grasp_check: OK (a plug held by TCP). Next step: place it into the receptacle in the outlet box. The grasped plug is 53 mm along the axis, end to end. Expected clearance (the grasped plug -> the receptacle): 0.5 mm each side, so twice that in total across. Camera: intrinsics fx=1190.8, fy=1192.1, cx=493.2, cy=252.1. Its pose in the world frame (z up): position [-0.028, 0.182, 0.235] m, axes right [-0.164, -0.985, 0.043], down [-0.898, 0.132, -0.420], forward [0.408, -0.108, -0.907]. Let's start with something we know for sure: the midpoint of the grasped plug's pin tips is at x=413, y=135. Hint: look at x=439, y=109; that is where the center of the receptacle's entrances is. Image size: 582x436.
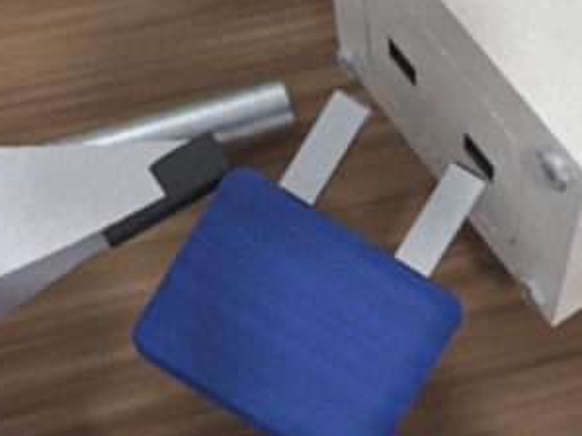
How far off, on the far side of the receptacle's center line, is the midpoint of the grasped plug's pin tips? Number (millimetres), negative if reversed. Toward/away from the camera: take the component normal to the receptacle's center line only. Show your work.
Leading end at x=413, y=135, receptacle at x=439, y=109
Gap along the axis ≈ 6.2 mm
Pushed straight in, it lands at x=445, y=116
Its miss has a component of 1.2 px closer to the camera
Scale that way ≈ 1.84 px/mm
Offset = 1.2 / 1.84 = 0.7 mm
=> -0.7
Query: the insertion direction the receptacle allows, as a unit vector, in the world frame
[0.44, -0.90, 0.00]
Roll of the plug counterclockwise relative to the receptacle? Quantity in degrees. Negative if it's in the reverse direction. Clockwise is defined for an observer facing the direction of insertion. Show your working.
Across its leading end, its midline runs from x=339, y=89 to x=488, y=180
Matched to the receptacle, that would run from x=345, y=93 to x=484, y=178
So it's rolled about 14° clockwise
=> -14
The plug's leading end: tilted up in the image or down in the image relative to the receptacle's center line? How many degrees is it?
28° up
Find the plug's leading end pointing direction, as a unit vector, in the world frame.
[0.66, -0.63, 0.41]
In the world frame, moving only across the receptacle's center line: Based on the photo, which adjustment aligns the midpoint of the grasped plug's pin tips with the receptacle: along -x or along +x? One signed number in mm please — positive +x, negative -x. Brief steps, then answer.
Move down in the image ≈ -1.4 mm, along [-0.80, -0.40, -0.45]
Move farther from the camera ≈ 0.6 mm, along [0.40, 0.20, -0.89]
x: -1.4 × -0.8 + 0.6 × 0.4 = 1.4 mm
=> 1.4
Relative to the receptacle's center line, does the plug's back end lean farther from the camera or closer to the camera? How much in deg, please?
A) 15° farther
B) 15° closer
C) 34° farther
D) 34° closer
A
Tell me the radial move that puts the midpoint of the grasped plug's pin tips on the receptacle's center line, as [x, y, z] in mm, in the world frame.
[1.4, 0.7, 0.1]
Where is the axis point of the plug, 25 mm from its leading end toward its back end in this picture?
x=333, y=266
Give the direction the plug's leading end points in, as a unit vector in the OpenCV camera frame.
[0.53, -0.85, -0.03]
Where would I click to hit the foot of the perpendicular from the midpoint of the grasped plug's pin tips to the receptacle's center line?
x=408, y=127
